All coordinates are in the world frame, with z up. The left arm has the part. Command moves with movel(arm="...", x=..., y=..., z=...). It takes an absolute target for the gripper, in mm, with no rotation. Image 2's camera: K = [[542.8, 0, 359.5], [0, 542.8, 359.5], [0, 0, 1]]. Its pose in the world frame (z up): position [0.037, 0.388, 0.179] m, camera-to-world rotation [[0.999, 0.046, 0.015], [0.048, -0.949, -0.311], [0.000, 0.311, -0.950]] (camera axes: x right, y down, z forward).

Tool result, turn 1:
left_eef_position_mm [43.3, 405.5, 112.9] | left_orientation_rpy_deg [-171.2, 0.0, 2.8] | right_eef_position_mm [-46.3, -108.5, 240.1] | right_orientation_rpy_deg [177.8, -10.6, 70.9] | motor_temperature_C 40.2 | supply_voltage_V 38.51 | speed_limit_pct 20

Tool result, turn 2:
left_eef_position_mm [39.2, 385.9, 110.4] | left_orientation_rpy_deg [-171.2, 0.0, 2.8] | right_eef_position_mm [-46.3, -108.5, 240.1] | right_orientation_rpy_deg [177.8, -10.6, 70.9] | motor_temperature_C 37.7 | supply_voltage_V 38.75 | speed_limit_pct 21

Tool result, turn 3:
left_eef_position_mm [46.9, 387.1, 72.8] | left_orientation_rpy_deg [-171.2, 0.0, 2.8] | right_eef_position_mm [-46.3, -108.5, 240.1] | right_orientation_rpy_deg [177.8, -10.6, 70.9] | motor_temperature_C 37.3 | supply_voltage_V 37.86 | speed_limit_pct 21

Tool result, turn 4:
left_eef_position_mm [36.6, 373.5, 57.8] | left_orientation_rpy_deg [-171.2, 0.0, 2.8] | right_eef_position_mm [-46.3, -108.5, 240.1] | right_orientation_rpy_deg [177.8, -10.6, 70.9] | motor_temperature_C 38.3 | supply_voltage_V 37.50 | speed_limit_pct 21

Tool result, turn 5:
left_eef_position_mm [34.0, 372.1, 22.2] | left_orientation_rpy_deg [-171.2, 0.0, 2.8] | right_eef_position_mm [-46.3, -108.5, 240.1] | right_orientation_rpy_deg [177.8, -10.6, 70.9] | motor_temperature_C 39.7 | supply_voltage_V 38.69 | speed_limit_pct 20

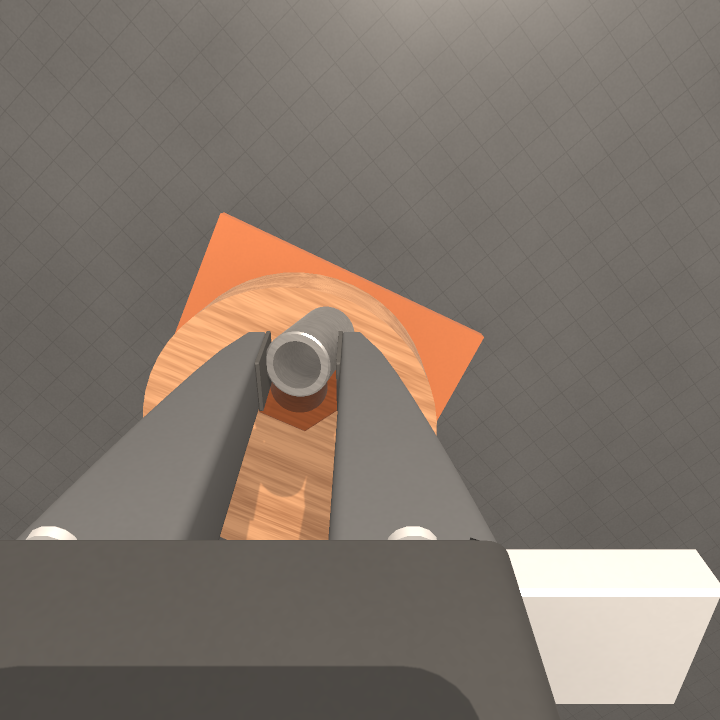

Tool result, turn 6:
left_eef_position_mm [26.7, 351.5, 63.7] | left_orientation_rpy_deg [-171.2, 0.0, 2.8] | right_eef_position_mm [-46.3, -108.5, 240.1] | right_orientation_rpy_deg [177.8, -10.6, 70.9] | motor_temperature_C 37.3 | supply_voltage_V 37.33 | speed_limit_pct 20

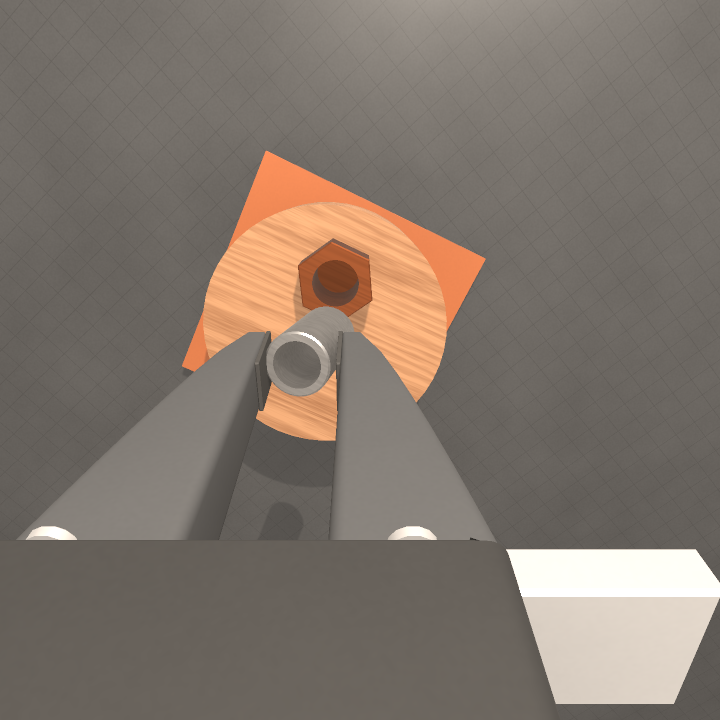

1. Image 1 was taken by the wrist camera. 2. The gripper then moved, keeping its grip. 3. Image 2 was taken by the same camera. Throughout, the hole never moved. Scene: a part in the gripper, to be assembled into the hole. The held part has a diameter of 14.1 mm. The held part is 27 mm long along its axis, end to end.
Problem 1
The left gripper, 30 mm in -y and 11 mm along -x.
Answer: movel(arm="left", x=15.7, y=321.5, z=63.7)

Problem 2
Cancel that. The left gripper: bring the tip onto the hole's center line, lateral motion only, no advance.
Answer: movel(arm="left", x=26.7, y=356.4, z=63.7)
